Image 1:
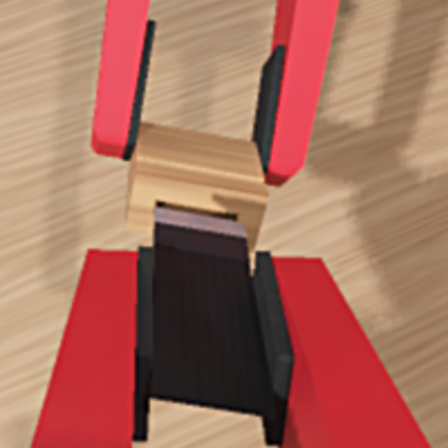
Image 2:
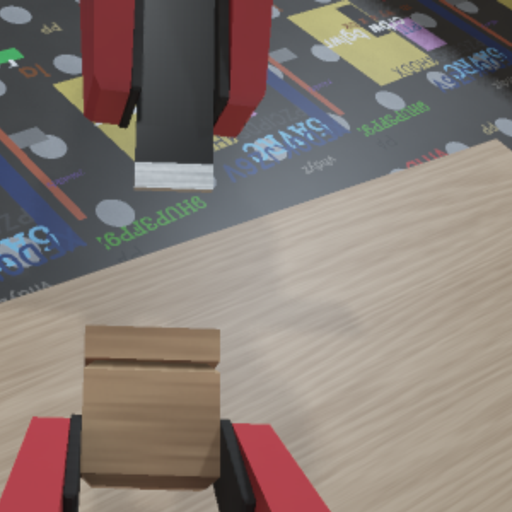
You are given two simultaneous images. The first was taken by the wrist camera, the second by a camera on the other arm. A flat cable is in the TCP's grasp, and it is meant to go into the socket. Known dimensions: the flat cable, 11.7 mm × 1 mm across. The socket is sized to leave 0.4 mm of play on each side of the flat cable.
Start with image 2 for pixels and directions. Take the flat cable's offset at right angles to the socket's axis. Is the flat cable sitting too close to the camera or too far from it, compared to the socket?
Too close
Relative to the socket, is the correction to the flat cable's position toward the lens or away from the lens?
Away from the lens
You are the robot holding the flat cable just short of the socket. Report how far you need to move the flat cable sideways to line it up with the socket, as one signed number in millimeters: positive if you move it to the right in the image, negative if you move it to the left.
-3 mm
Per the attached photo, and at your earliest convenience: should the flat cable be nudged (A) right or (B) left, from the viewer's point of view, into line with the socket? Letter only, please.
B
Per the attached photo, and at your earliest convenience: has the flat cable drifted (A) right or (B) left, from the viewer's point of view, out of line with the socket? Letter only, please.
A
